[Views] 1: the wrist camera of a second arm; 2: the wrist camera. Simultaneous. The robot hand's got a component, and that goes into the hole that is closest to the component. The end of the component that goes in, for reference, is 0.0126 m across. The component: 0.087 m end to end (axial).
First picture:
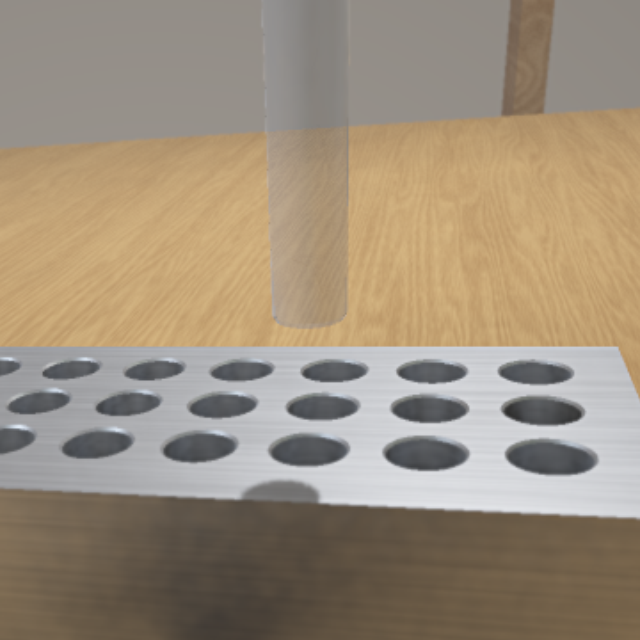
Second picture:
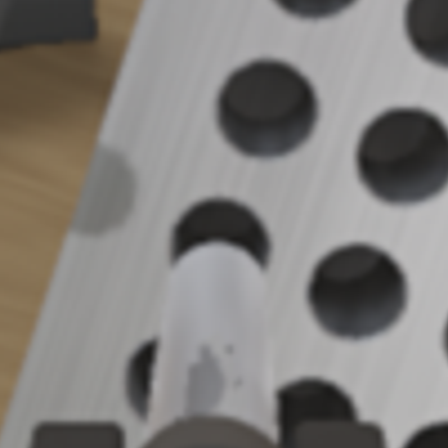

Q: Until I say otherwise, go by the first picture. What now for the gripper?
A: It's lined up and straight, so slide it straight in.
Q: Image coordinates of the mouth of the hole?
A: (308, 449)
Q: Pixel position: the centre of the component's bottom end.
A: (309, 318)
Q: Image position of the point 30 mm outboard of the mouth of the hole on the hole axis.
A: (306, 286)
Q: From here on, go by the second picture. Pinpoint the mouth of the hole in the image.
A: (219, 247)
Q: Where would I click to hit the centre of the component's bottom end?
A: (216, 291)
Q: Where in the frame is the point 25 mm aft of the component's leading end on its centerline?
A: (215, 341)
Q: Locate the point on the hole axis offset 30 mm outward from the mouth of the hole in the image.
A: (217, 297)
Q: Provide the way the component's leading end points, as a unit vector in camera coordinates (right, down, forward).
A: [-0.07, -0.17, 0.98]
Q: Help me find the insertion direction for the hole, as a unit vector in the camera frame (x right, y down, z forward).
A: [-0.07, -0.17, 0.98]
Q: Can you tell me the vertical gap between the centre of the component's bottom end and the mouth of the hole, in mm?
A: 24
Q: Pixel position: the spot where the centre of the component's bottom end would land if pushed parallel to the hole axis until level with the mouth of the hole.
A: (218, 251)
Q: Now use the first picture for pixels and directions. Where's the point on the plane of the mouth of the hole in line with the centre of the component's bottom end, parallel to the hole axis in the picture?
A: (311, 449)
